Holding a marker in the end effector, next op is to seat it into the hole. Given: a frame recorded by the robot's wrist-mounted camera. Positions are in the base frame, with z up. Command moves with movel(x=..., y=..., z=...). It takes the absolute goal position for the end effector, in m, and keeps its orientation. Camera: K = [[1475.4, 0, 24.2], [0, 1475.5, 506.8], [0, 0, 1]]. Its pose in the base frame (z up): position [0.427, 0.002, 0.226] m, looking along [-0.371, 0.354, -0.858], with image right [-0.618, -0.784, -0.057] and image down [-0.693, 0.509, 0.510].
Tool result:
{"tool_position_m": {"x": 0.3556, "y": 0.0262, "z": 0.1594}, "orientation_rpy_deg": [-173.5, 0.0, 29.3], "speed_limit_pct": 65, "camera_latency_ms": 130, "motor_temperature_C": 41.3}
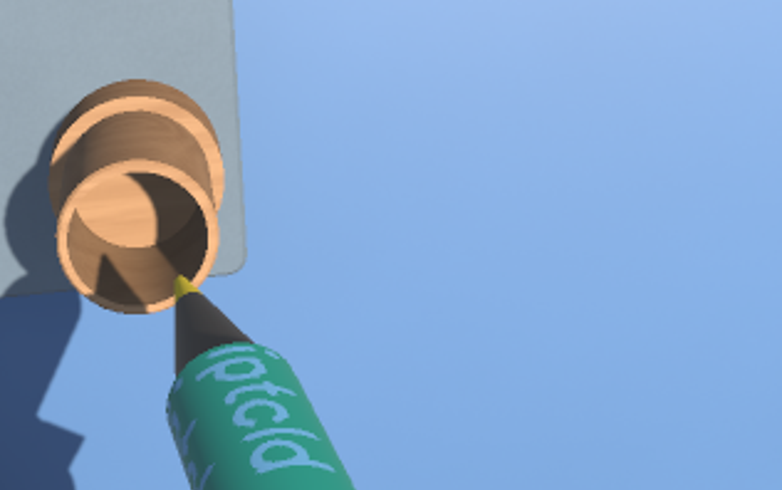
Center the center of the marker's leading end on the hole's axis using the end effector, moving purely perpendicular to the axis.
movel(x=0.3576, y=0.0310, z=0.1594)
